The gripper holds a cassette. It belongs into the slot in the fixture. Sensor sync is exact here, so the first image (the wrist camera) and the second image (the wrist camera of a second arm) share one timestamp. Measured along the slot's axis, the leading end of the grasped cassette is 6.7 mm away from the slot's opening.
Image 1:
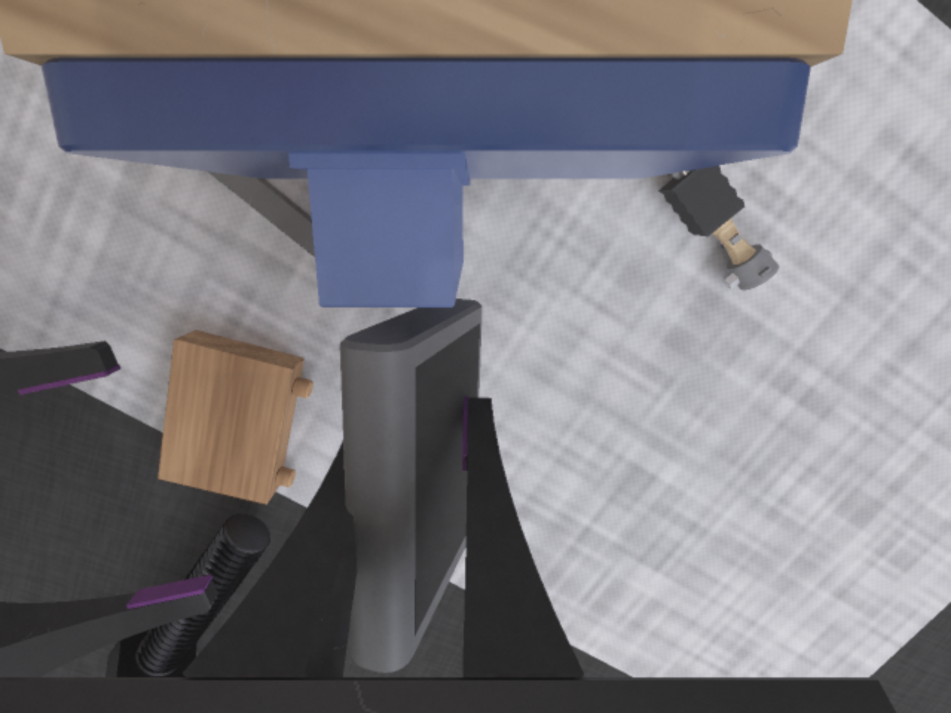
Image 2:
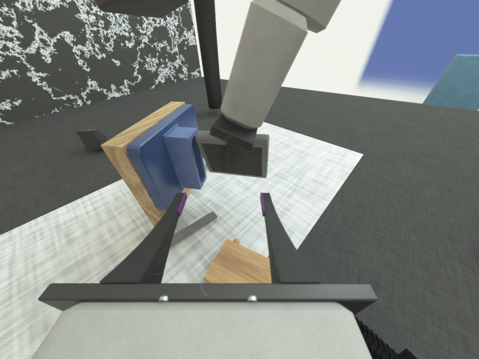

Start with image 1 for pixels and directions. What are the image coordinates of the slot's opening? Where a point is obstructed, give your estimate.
(411, 280)

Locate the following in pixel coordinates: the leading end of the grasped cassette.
(425, 316)

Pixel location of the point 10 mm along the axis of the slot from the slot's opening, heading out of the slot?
(412, 322)

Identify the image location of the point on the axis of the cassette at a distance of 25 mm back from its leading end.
(424, 422)

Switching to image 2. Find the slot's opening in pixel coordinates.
(199, 161)

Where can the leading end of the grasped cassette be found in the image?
(204, 153)

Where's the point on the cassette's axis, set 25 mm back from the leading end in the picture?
(226, 155)

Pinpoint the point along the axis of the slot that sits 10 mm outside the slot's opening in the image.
(207, 162)

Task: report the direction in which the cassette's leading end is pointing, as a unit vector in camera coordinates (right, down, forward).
[-0.97, -0.11, 0.20]

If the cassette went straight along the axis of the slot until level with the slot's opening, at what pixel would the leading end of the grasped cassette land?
(199, 152)

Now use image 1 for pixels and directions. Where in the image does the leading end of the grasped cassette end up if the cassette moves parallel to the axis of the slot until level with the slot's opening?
(424, 285)

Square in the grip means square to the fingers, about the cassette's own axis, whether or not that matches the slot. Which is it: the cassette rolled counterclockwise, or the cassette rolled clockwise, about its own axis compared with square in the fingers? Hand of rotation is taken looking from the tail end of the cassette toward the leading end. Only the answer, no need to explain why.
Counterclockwise

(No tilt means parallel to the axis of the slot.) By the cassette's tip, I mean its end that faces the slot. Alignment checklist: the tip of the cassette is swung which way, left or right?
right

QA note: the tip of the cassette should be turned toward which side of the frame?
Left

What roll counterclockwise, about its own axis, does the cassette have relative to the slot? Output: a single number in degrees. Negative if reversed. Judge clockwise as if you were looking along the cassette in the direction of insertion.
15

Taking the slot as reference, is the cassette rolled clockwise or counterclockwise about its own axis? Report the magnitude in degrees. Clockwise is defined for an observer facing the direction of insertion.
15° counterclockwise

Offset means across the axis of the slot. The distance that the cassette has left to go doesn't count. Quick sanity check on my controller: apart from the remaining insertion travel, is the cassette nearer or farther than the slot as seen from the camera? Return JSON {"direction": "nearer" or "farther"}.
{"direction": "nearer"}

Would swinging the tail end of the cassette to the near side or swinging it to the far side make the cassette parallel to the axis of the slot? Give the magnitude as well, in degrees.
1° to the far side
